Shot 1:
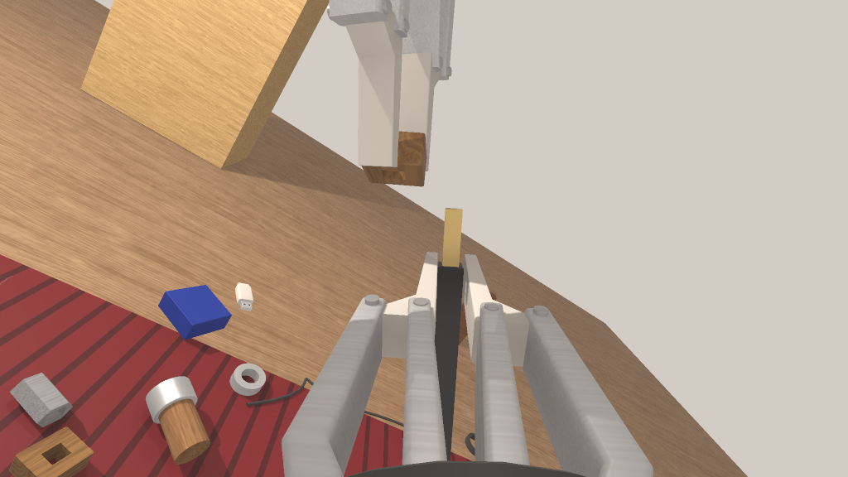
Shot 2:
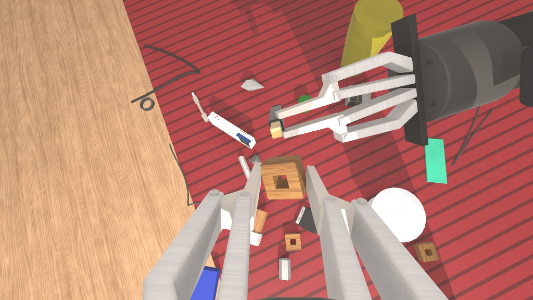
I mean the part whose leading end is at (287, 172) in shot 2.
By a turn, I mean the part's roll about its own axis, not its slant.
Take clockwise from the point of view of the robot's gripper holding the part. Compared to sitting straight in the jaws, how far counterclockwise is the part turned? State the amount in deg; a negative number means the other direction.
18
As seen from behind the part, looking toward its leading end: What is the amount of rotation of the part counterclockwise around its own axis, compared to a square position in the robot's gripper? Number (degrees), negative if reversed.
18
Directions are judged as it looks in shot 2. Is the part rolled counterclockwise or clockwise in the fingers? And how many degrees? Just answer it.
Counterclockwise, 18°
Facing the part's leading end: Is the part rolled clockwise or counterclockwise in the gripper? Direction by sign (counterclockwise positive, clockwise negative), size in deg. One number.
-18
